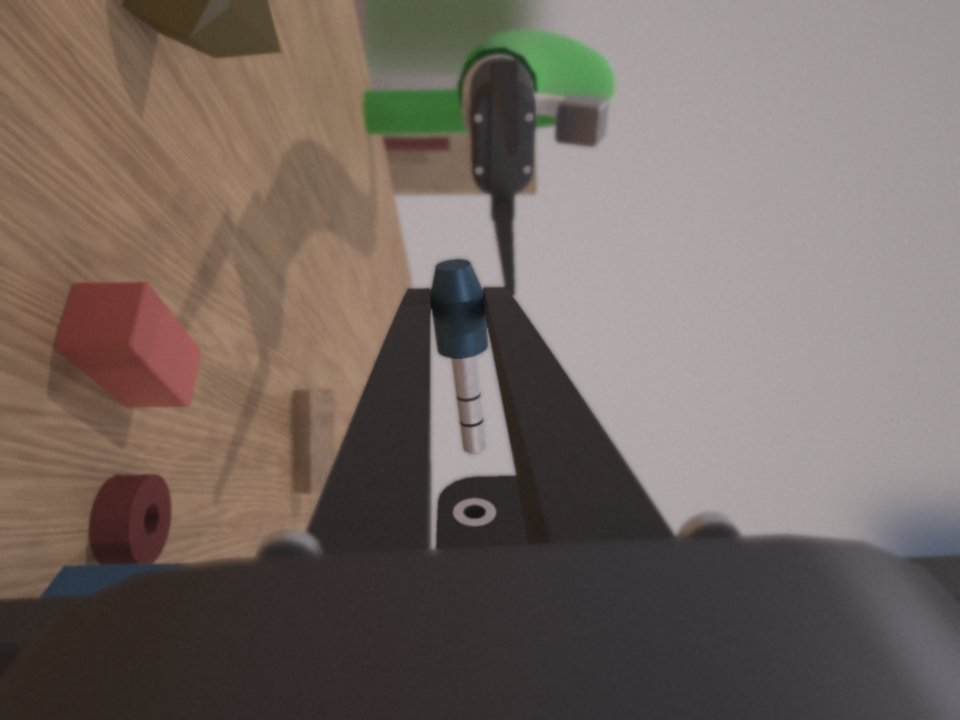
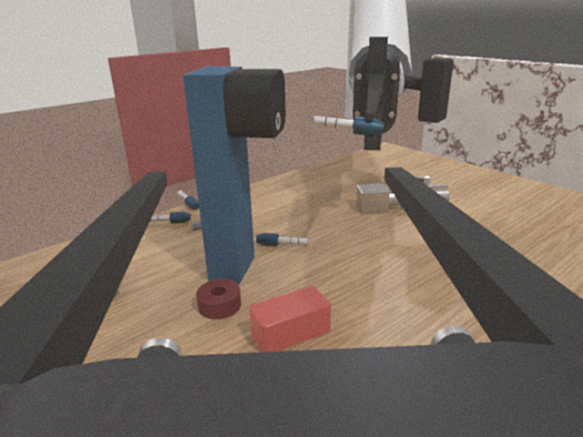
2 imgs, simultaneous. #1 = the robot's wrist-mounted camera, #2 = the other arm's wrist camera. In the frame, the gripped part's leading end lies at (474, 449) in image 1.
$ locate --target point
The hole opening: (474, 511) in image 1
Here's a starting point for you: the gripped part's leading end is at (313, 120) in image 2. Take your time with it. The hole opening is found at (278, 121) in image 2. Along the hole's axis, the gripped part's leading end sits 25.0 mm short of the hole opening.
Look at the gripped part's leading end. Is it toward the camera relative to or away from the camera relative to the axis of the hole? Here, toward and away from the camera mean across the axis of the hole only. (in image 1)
Toward
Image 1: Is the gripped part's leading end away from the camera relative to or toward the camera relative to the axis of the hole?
Toward
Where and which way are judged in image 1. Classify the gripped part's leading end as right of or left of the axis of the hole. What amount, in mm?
0 mm
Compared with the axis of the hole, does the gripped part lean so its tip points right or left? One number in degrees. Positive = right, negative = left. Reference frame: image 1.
6
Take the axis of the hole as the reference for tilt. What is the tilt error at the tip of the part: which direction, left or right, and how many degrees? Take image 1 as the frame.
Right, 6°
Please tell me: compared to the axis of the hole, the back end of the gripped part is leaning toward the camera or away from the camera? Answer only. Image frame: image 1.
Toward
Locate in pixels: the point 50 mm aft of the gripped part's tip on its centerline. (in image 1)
(453, 268)
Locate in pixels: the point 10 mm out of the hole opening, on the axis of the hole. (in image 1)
(474, 483)
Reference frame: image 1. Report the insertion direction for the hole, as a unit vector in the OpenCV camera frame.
[0.00, 0.91, 0.42]
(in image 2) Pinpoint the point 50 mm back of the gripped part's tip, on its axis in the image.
(381, 128)
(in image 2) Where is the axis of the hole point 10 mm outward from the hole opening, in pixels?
(291, 121)
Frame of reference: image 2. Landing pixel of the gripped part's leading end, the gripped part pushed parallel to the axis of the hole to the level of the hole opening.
(279, 119)
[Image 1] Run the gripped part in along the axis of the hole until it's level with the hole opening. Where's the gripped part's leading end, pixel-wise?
(474, 525)
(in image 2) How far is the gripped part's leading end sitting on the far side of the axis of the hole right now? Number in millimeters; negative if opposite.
6
